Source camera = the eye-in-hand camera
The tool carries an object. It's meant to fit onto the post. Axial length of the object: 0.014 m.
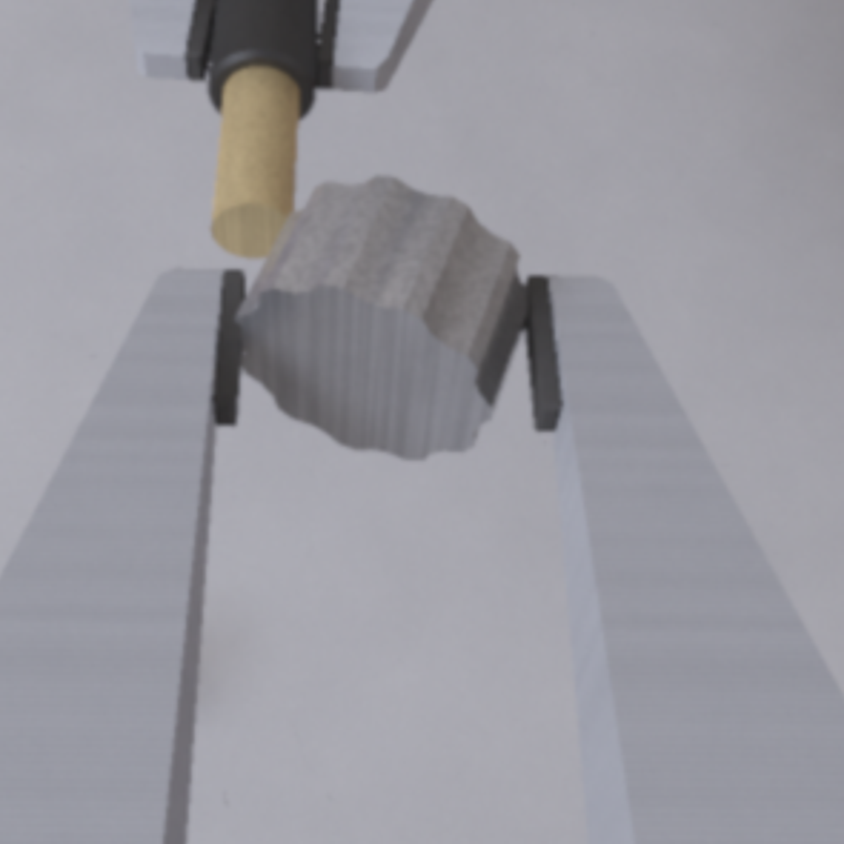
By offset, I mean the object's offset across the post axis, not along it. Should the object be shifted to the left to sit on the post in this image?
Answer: Yes

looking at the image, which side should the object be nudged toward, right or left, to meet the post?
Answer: left

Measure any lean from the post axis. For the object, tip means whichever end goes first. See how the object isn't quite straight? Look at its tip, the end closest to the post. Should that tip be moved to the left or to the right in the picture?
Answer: Left
